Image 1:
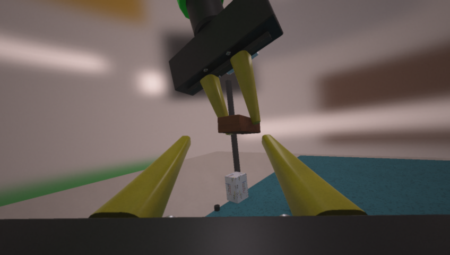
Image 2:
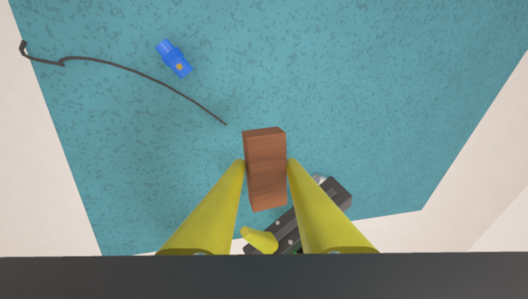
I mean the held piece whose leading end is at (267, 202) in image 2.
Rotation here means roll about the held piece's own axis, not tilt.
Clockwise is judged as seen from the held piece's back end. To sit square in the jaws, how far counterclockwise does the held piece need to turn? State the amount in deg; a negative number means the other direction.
-16
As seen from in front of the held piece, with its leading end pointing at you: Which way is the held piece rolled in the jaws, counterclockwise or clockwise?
Clockwise
